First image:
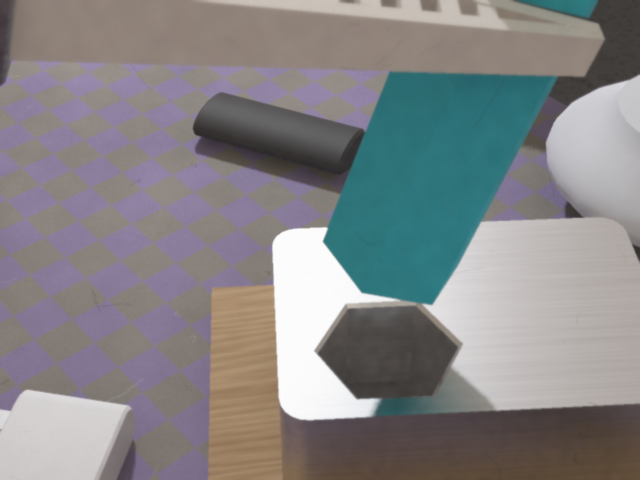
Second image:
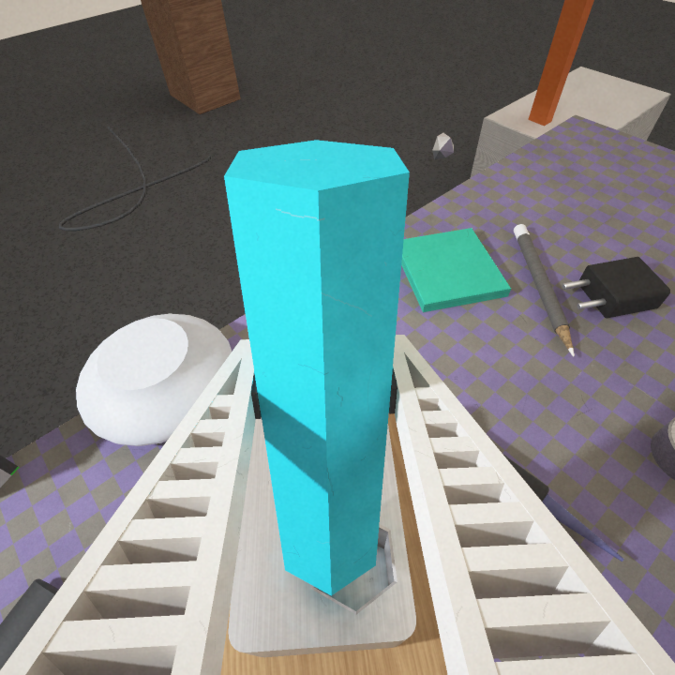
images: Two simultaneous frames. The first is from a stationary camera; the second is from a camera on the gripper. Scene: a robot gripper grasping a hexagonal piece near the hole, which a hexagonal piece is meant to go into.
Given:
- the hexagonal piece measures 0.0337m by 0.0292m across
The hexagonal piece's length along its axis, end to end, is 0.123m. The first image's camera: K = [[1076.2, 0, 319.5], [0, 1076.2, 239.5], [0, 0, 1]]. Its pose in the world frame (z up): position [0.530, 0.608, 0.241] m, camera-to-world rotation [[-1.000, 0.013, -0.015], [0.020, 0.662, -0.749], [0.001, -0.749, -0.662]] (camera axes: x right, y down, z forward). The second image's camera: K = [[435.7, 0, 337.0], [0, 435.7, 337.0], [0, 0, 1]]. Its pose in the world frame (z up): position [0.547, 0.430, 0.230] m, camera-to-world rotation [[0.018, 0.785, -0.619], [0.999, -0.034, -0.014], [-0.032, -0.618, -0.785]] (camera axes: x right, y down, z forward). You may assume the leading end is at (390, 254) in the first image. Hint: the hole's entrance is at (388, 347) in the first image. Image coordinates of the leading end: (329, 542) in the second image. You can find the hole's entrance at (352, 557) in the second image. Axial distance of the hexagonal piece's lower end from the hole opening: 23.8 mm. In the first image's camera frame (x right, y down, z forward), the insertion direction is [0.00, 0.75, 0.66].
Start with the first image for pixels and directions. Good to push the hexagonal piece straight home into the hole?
No. Swing the hexagonal piece's top 16° left, pivoting on its leading end. Move the hexagonal piece 0.8 mm right and 7.4 mm to the near side. Then guide it straight in.
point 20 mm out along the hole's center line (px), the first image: (392, 288)
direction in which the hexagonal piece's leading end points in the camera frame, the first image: [-0.28, 0.70, 0.65]
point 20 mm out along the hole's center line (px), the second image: (351, 545)
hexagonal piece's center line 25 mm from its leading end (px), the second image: (328, 498)
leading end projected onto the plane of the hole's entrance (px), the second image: (332, 558)
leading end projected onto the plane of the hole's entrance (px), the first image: (386, 325)
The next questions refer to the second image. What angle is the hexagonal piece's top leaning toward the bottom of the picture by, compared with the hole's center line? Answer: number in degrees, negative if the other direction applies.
-16
